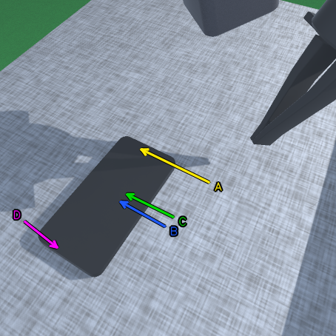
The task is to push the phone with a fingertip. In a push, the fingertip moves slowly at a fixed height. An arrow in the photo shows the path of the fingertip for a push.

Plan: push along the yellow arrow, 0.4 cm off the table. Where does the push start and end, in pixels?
From (209, 182) to (141, 149)

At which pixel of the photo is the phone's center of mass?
(112, 197)

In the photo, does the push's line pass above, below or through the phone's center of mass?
Above it

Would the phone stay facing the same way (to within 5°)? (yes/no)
no
